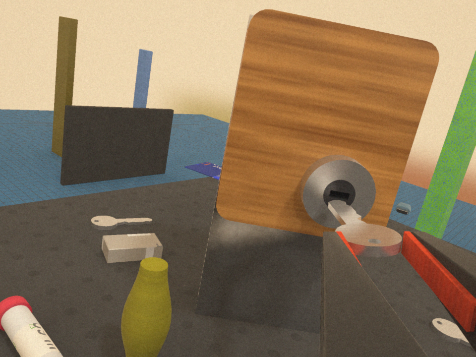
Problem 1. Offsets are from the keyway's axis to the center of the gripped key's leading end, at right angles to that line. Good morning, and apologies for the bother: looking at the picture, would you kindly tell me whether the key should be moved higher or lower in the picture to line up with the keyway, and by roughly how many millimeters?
Higher, by 2 mm
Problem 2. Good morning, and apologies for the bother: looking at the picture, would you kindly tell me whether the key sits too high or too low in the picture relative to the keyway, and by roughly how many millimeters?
Too low, by 2 mm
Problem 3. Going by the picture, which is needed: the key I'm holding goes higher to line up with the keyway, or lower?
higher
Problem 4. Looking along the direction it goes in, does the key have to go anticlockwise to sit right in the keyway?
No
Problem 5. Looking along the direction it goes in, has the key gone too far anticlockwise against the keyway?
Yes
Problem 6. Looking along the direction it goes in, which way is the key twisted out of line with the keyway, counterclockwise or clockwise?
It's twisted 11° counterclockwise out of line.
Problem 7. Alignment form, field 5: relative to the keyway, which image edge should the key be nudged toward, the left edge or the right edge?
Right edge
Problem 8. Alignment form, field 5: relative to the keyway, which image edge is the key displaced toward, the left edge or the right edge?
Left edge
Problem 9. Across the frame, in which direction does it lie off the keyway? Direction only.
left
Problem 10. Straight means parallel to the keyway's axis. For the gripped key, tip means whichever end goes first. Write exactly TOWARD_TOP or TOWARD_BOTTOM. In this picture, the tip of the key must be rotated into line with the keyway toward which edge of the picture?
TOWARD_TOP
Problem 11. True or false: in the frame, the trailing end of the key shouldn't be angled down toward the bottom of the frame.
False
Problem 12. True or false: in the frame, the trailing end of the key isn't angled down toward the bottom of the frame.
True
